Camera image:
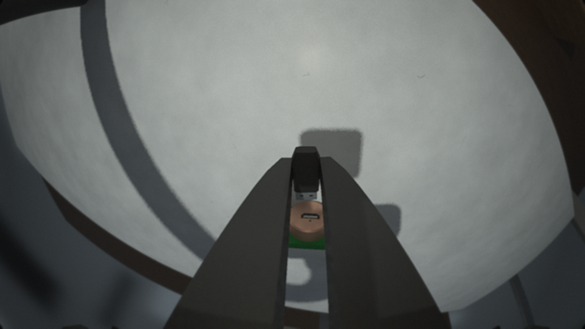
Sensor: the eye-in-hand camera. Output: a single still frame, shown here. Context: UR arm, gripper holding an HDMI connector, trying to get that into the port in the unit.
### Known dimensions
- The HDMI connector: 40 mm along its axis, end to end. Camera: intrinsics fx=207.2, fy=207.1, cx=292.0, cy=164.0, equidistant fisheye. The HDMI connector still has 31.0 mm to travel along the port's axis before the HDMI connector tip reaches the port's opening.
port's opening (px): [310, 215]
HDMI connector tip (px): [306, 197]
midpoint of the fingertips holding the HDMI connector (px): [306, 164]
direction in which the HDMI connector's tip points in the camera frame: [0.05, 0.76, 0.65]
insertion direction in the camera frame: [0.02, 0.83, 0.56]
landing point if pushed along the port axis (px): [305, 226]
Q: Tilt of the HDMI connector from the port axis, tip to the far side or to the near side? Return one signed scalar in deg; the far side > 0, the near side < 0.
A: 6
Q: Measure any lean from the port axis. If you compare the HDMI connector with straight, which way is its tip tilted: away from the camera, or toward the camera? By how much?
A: Away from the camera, 6 degrees
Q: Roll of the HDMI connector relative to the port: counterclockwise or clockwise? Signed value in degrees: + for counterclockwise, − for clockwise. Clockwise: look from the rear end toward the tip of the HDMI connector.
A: 4
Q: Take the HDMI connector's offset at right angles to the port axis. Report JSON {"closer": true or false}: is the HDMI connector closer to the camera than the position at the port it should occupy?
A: {"closer": true}
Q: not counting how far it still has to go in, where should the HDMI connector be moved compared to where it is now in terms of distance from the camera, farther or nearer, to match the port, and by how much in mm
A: farther, 10.9 mm
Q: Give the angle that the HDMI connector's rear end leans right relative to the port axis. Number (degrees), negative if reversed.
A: -2
